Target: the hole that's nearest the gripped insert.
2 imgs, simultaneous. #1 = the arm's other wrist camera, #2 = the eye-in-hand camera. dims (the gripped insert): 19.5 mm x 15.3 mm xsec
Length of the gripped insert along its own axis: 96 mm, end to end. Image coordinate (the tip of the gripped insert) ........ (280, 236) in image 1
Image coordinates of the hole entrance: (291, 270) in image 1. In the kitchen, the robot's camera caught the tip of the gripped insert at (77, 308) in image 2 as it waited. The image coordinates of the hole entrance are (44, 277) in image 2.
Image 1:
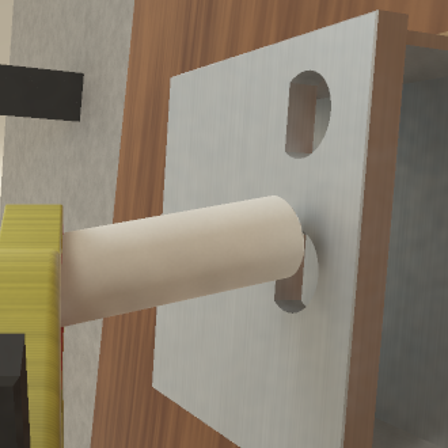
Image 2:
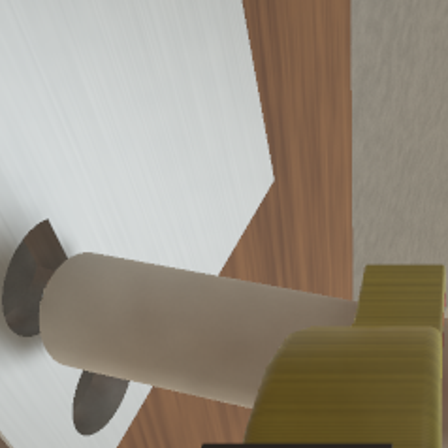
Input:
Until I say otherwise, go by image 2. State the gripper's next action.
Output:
Swing the gripped insert's tail end 5° toward the bottom of the picture and 10° further from the camera, pivoting on its tip. Twist it 35° anticlockwise, as seen from its tail end. Shift the gripped insert 3 mm toward the top of the picture and 7 mm nearer to the camera. Then push it straight in.

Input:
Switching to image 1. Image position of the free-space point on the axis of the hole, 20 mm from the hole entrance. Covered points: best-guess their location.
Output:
(215, 268)

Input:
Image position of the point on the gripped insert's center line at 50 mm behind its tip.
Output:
(78, 276)

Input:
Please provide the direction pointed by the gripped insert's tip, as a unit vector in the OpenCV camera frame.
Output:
[0.94, -0.17, 0.29]

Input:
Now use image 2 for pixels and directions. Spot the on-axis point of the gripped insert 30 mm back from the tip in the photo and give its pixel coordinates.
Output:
(232, 340)

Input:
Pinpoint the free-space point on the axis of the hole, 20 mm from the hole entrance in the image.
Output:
(156, 312)

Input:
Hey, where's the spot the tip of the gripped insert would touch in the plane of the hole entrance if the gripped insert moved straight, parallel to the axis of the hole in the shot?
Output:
(60, 303)

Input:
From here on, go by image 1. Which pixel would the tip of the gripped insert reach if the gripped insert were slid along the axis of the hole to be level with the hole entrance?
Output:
(292, 236)
